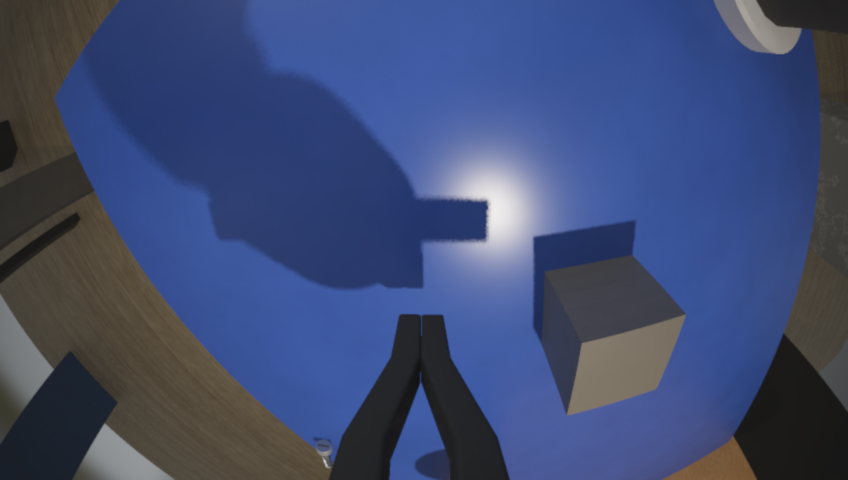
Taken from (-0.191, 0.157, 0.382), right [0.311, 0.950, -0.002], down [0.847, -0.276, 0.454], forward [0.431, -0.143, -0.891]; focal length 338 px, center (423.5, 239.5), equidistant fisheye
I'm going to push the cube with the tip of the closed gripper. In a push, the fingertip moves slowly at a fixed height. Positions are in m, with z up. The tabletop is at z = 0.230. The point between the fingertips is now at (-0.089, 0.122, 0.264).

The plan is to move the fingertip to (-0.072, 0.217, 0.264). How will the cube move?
It slides, and turns clockwise by about 40° (seen from above).

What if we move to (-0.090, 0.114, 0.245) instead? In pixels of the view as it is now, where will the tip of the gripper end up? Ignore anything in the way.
(406, 308)

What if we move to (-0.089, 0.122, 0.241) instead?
(421, 300)

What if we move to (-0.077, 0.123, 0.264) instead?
(432, 347)

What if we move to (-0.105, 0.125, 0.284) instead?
(416, 334)

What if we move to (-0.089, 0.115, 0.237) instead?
(409, 299)
